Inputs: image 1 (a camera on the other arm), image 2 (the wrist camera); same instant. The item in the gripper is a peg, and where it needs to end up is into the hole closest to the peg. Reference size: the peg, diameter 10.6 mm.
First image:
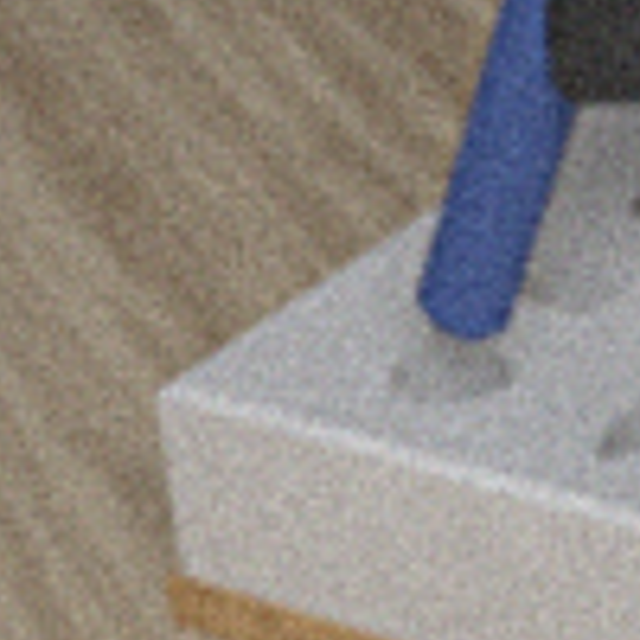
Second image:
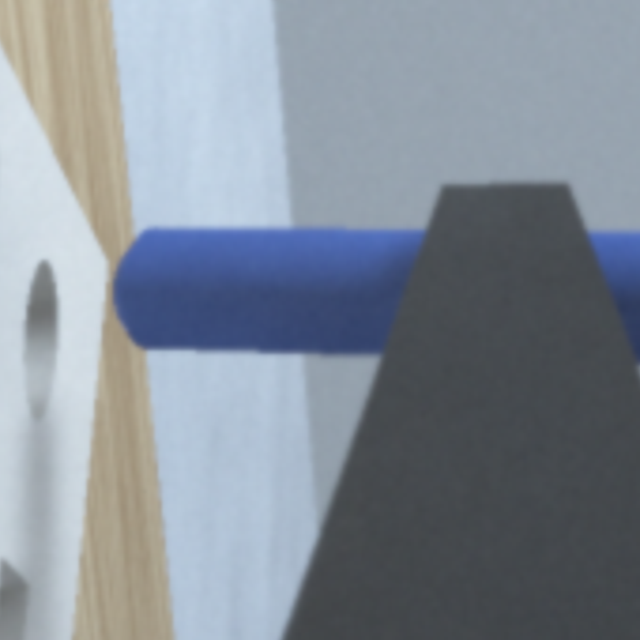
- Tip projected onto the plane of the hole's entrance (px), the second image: (37, 289)

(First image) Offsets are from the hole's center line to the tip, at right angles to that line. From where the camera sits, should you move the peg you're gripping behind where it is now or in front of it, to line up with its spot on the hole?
Behind

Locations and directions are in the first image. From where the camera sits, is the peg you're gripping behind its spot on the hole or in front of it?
In front
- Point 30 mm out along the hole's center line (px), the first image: (430, 110)
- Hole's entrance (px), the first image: (451, 374)
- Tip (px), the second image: (132, 287)
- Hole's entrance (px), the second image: (41, 339)
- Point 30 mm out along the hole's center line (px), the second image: (376, 331)

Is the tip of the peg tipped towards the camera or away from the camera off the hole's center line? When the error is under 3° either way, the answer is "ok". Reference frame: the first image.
Away

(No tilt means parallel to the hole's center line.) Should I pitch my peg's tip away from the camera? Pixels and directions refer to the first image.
No.
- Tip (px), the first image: (458, 323)

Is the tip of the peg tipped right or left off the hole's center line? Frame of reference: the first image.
Left

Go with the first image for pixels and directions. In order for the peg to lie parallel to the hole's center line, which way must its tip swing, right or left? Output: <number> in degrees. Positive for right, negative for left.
19
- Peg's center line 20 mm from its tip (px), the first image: (509, 156)
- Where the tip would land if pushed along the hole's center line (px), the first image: (463, 394)

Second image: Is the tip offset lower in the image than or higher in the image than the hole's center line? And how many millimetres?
4.3 mm higher

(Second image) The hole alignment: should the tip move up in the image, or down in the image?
Down
